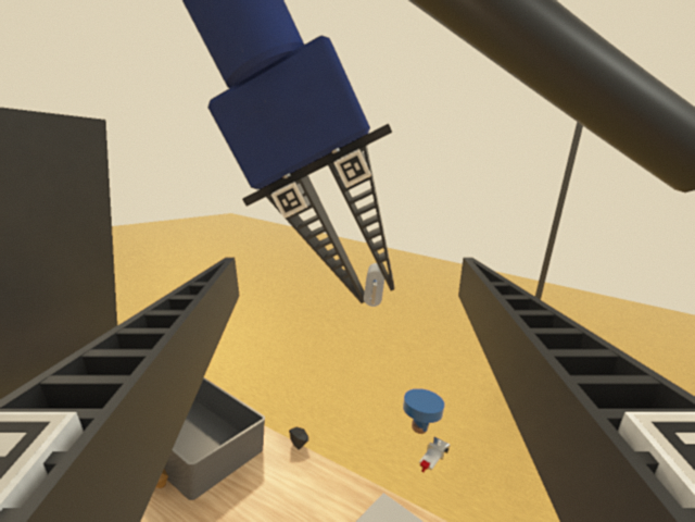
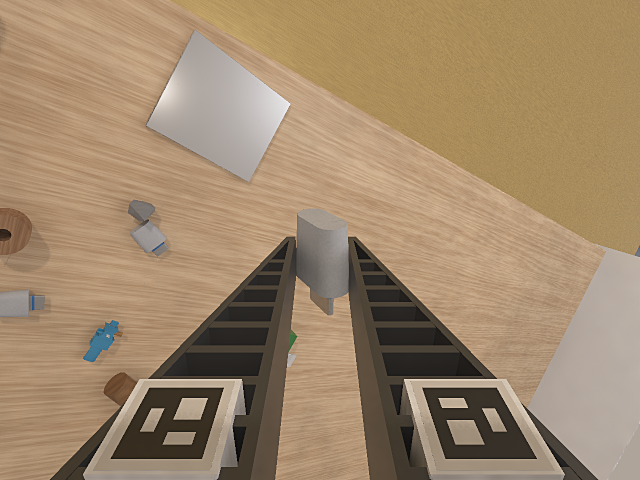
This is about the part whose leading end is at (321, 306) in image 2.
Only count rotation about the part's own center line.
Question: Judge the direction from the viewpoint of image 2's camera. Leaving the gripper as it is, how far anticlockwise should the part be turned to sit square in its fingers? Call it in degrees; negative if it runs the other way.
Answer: -32
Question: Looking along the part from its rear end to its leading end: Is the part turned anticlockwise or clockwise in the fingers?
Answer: anticlockwise
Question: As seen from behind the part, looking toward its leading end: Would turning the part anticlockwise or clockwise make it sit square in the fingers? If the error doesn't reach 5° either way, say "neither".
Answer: clockwise
